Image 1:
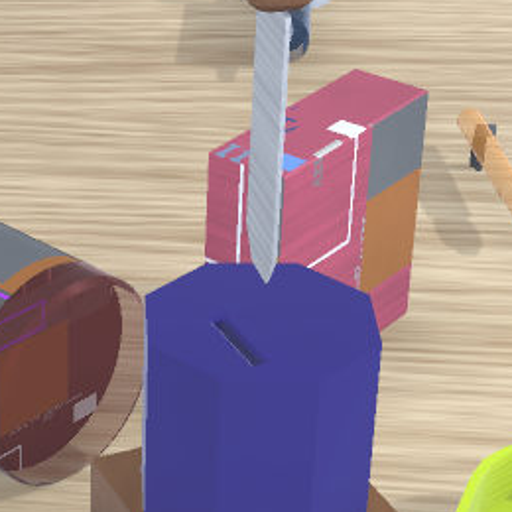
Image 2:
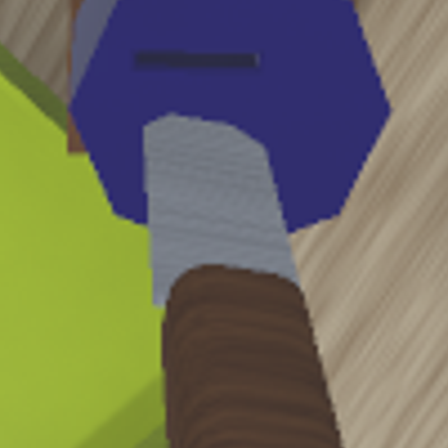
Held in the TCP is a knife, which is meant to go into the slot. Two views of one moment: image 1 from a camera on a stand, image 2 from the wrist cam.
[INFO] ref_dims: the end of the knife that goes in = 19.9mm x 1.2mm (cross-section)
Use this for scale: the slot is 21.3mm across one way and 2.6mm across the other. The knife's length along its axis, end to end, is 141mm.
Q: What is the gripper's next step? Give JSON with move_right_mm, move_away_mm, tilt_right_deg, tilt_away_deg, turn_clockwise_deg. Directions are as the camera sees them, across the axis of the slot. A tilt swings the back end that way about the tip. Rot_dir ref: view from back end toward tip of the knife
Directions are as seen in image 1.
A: {"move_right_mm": -4.3, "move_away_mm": -2.0, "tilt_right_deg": 0, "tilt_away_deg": 0, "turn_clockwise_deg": -10}
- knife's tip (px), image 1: x=259, y=271
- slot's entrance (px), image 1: x=237, y=339
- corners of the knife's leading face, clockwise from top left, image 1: x=251, y=260, x=254, y=260, x=267, y=282, x=265, y=283
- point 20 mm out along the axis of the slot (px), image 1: x=241, y=265
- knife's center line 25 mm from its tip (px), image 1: x=265, y=174
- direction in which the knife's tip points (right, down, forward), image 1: [0.03, 0.86, 0.52]
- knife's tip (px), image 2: x=201, y=121
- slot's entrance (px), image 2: x=198, y=61
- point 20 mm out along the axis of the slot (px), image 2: x=204, y=100
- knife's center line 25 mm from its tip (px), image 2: x=210, y=181
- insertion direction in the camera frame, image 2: [-0.07, -0.31, 0.95]
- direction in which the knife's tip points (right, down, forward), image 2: [-0.07, -0.31, 0.95]
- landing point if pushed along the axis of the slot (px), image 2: x=195, y=86
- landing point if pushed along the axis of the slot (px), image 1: x=256, y=336
